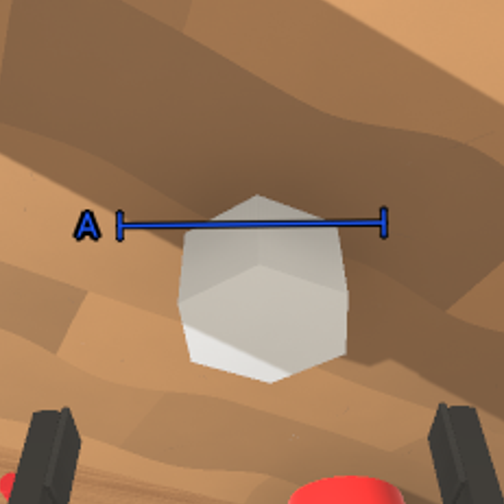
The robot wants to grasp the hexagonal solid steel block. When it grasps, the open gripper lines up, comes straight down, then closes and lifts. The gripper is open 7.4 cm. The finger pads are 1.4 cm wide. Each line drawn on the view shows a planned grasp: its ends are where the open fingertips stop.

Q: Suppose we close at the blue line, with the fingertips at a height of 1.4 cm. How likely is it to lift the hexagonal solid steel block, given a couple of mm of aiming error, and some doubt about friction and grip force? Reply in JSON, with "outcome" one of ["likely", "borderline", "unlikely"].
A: {"outcome": "unlikely"}
